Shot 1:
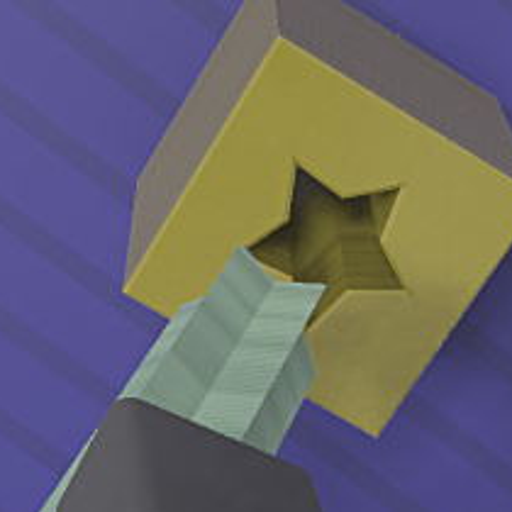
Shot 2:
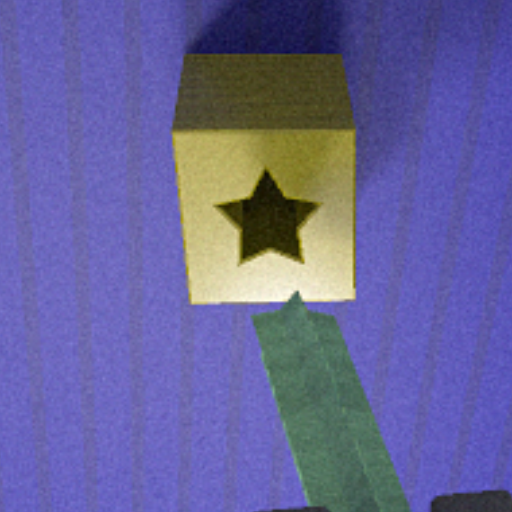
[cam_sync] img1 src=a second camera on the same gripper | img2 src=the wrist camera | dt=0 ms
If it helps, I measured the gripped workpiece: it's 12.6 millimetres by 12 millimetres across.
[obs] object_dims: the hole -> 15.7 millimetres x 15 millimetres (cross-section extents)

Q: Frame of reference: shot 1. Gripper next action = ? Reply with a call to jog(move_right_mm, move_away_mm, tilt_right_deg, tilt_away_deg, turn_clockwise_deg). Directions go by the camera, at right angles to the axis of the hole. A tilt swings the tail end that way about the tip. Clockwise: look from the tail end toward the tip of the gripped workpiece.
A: jog(6.7, 1.8, 15, -3, -9)
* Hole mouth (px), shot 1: (330,247)
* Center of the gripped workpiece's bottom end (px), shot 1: (258,318)
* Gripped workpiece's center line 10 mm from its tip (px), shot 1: (228,368)
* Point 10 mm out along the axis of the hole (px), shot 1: (335,282)
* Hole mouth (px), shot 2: (269,221)
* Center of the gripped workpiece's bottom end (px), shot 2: (290,326)
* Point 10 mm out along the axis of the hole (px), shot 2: (269,248)
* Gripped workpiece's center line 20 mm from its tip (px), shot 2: (323,417)
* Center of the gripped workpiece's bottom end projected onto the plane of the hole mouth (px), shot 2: (287,259)
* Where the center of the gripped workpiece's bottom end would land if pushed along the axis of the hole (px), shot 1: (255,236)

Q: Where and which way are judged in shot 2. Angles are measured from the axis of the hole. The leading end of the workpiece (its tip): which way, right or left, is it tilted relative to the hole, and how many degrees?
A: Left, 11°

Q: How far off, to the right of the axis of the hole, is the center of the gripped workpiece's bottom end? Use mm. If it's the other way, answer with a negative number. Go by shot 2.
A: 2.8

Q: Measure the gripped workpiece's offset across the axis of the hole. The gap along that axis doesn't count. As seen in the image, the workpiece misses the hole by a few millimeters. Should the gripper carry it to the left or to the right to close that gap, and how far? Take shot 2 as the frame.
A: To the left, 2.8 mm
